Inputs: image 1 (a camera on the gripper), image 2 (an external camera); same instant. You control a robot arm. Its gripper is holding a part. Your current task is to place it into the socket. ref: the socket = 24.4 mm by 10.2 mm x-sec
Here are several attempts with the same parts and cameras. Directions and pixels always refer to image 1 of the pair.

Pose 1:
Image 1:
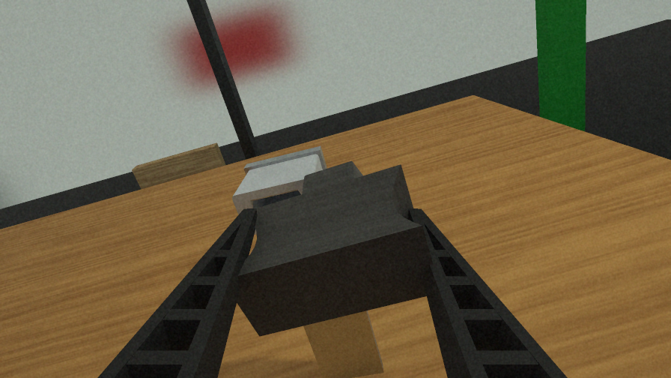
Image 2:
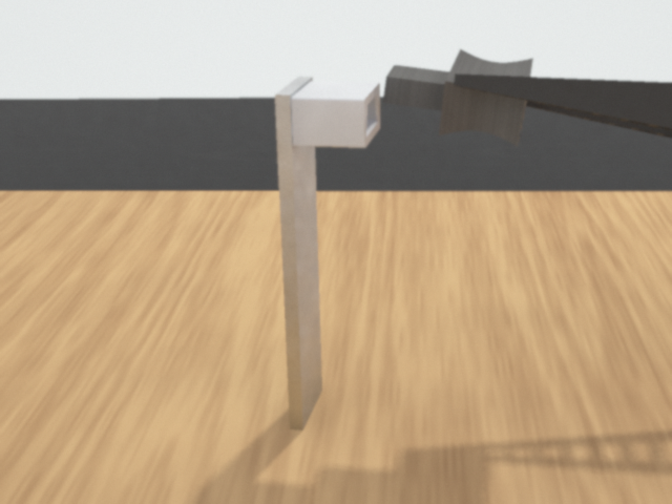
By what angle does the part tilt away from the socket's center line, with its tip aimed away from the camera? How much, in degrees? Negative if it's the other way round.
-6

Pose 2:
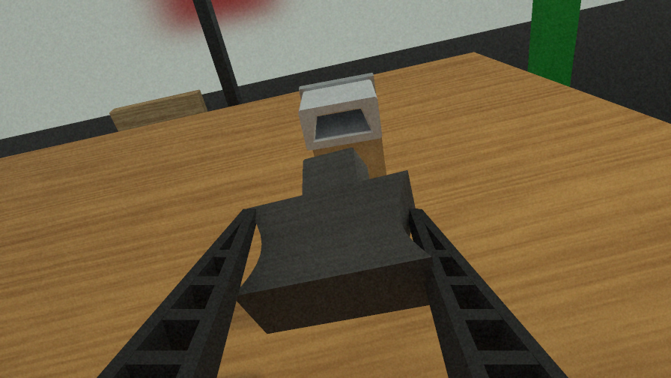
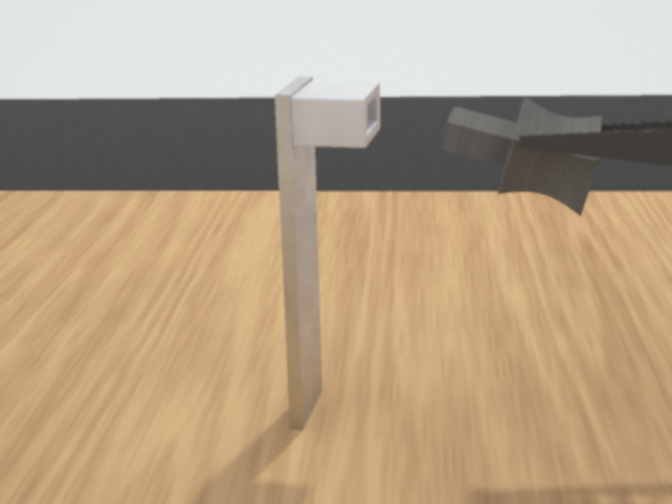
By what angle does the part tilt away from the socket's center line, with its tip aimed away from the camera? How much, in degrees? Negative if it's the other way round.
-13
